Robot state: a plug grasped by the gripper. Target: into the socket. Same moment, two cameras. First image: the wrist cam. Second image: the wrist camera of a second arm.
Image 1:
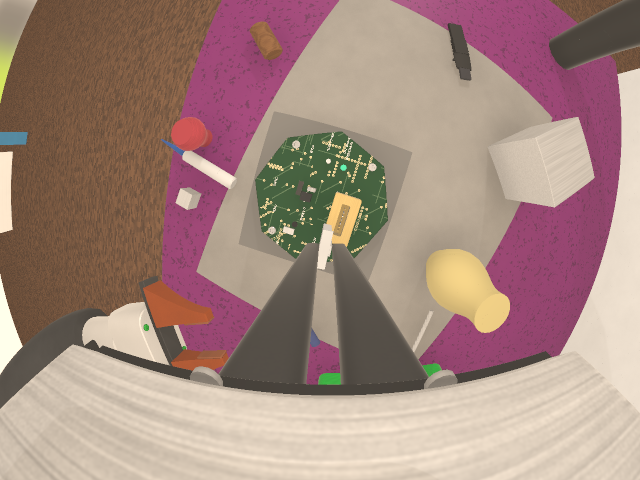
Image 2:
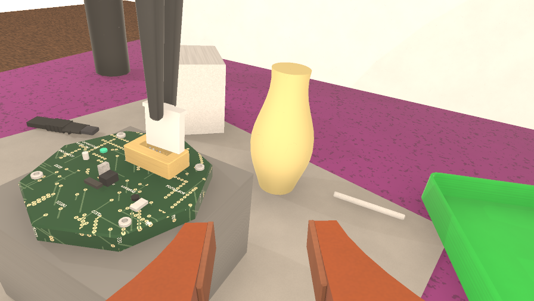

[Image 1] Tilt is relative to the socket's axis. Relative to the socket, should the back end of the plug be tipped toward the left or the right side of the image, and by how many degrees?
Toward the left side, 3 degrees

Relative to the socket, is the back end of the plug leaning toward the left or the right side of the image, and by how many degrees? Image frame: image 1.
Toward the right side, 3 degrees

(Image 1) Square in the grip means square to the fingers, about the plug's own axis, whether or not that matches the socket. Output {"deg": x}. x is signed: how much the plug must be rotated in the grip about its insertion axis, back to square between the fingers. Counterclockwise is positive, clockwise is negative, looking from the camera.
{"deg": 12}

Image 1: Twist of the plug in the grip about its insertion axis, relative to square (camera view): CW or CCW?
CW

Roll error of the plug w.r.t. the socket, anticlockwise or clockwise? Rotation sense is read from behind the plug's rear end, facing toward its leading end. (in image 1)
Anticlockwise

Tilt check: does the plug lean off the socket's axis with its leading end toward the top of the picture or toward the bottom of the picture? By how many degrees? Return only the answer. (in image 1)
1 deg up

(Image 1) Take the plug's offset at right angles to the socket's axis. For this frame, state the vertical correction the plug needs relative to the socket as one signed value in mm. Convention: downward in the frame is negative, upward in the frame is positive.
+11.1 mm

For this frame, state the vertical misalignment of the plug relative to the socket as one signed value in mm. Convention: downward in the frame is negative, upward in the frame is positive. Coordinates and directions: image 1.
-11.1 mm
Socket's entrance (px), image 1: (341, 220)
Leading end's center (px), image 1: (324, 239)
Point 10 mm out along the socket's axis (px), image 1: (341, 222)
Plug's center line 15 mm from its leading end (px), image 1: (324, 246)
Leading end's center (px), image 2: (165, 147)
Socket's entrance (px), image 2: (156, 147)
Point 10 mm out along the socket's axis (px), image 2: (154, 132)
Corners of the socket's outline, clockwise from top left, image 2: (138, 144), (146, 140), (174, 151), (167, 155)
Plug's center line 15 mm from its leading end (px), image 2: (164, 120)
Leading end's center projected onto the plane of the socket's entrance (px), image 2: (166, 161)
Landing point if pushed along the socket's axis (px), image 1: (325, 236)

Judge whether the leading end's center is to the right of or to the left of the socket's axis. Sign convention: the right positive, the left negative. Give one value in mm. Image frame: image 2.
+4.7

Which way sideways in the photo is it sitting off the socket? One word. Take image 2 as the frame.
right
